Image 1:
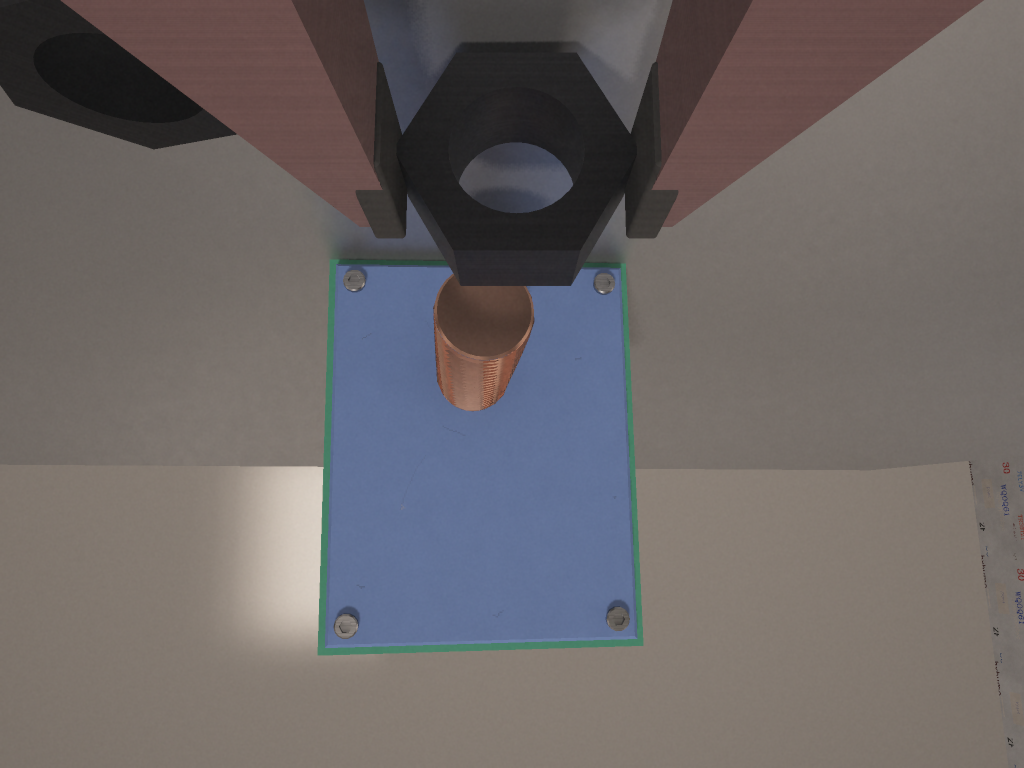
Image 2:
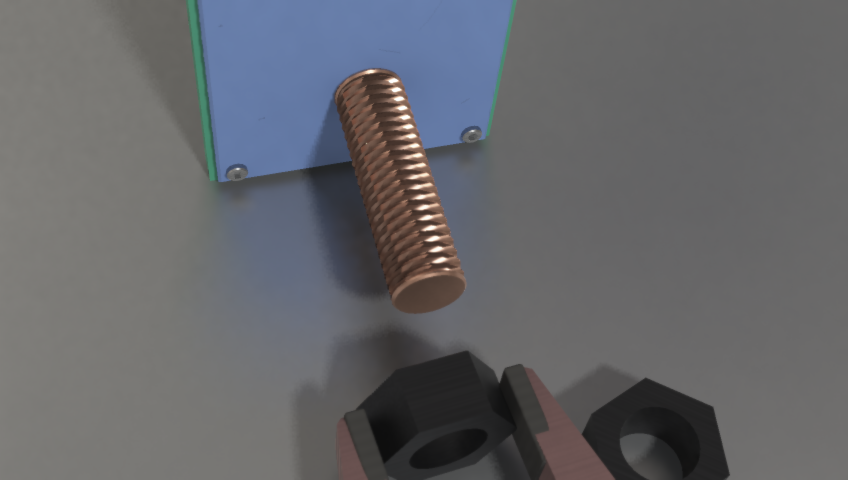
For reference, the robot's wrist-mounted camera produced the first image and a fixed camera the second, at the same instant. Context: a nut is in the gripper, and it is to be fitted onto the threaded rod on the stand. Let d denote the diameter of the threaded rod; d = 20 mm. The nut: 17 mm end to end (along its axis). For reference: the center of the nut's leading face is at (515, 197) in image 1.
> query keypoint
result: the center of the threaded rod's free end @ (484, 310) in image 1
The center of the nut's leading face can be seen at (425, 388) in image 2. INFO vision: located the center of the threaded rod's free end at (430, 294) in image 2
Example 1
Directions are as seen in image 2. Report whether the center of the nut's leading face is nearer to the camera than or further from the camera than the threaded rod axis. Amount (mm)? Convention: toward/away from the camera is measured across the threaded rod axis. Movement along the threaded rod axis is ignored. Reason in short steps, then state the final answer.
Image 2: leading end at (425, 388), threaded rod at (430, 294)
Image 1: leading end at (515, 197), threaded rod at (484, 310)
Let g be the gap along the axis, d the offset away from image 2's camera, and s the offset to the right in image 2
s ≈ -7.7 mm
In image 2 it looks 22.2 mm out along the axis: 0.89 g + 0.46 d + 0.01 s = 22.2
In image 1 it looks 20.1 mm out along the axis: 0.28 g + 0.89 d - 0.36 s = 20.1
Solving: g = 17.9 mm, d = 13.8 mm
Final answer: 13.8 mm further
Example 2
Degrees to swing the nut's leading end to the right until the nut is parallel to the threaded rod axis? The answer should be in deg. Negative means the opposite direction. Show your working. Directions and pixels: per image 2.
Leading end at (425, 388)
10 mm back along its center line: (438, 423)
If it were straight, that would be at (435, 424)
The difference has a component of 3.3 px to the right
At about 4.06 px/mm, that's 3.3 / 4.06 = 0.8 mm
Its rear end leans asin(0.8 / 10) = 5° that way, so its leading end points to the left
Final answer: 5
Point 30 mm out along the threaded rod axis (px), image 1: (494, 255)
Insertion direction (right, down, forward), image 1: [-0.08, 0.19, 0.98]
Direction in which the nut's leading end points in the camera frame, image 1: [0.00, 0.18, 0.98]
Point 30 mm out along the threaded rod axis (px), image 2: (462, 402)
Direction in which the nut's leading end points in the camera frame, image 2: [-0.33, -0.81, 0.49]
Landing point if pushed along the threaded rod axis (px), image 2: (407, 327)
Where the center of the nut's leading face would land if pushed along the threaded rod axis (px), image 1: (507, 236)
